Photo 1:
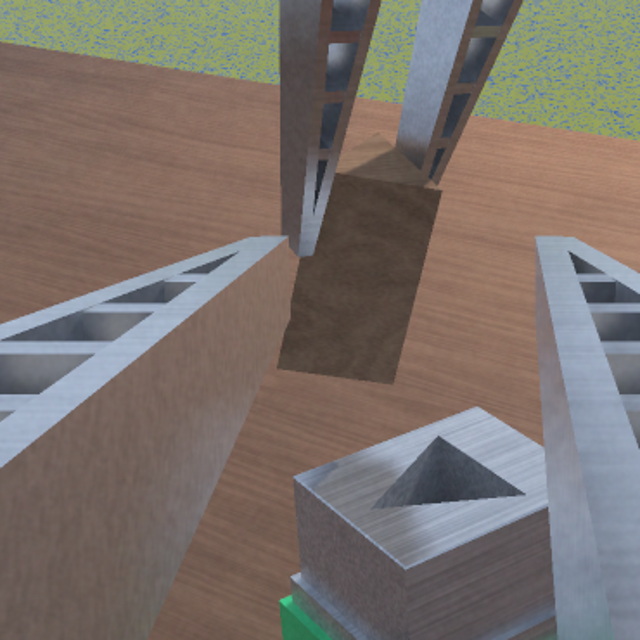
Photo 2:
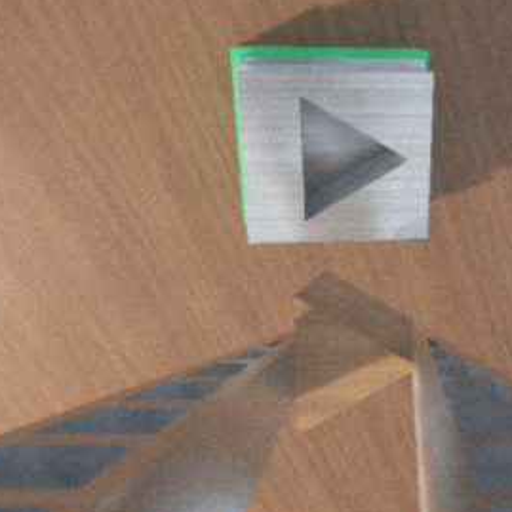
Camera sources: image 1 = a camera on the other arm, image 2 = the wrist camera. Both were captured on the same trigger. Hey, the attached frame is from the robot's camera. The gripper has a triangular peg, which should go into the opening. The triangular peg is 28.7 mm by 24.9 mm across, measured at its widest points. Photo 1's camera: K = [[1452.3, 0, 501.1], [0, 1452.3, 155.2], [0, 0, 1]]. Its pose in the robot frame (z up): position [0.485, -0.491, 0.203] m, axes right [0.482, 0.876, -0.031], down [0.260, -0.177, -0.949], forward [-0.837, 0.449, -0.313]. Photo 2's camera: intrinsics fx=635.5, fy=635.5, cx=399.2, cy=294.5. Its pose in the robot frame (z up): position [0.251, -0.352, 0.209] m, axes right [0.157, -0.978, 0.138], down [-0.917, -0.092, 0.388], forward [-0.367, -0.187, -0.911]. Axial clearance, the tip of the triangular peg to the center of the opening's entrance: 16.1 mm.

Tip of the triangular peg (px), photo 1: (335, 357)
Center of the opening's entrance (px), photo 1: (445, 478)
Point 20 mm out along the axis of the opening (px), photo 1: (441, 400)
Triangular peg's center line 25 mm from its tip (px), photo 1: (354, 272)
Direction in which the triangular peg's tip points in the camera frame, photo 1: [-0.24, 0.88, 0.42]
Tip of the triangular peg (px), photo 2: (355, 319)
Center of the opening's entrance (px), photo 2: (338, 160)
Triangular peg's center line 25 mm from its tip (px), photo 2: (348, 337)
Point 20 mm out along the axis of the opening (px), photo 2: (342, 176)
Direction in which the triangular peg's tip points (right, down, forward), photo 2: [0.00, -0.14, 0.99]
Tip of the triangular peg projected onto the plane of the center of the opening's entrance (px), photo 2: (351, 297)
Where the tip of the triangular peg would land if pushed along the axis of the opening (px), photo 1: (339, 415)
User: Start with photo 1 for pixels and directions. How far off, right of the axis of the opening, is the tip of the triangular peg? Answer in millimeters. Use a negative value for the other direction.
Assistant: -24.3
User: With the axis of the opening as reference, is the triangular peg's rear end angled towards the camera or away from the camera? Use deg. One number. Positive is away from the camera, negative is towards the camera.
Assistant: -9.0
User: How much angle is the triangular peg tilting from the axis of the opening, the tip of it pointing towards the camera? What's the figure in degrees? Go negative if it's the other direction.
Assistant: -9.0
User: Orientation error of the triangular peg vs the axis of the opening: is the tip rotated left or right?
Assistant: Left
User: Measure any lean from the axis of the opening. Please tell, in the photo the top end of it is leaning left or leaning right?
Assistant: right
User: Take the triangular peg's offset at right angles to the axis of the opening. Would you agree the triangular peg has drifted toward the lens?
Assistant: No
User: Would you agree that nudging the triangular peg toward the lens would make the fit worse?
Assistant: No
